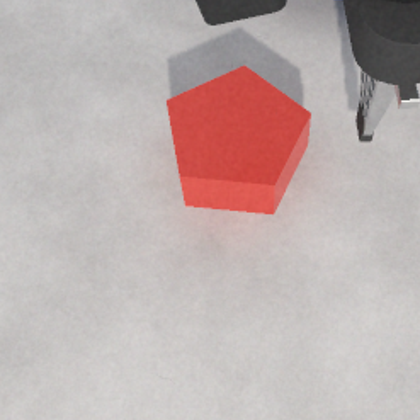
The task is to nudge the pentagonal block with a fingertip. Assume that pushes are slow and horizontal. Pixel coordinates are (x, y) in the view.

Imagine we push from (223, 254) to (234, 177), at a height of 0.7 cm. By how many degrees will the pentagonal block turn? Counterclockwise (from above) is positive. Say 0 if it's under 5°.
0
